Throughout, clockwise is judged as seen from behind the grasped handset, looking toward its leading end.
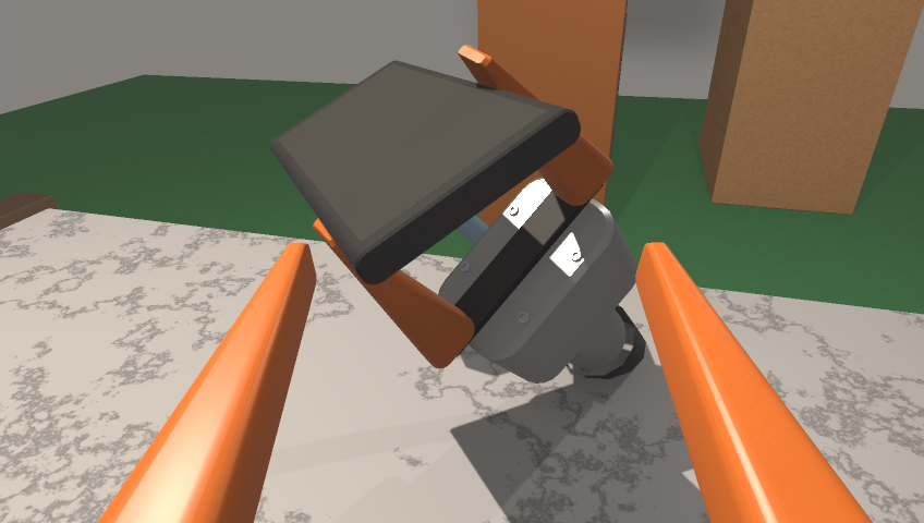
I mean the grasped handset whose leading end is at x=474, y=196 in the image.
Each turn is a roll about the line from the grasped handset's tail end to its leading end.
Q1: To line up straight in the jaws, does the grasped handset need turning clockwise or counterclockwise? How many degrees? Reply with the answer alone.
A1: clockwise, 16°
